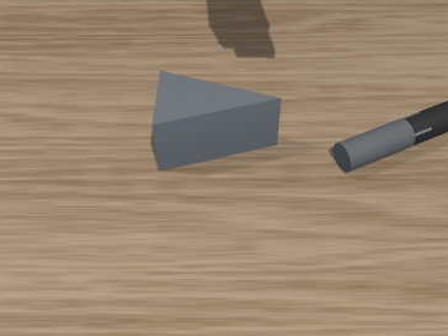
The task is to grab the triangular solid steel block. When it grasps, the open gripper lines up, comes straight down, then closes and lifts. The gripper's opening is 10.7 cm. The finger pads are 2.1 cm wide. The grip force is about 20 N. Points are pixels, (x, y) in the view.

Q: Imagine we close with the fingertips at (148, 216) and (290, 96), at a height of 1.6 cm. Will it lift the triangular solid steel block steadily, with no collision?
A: Yes.
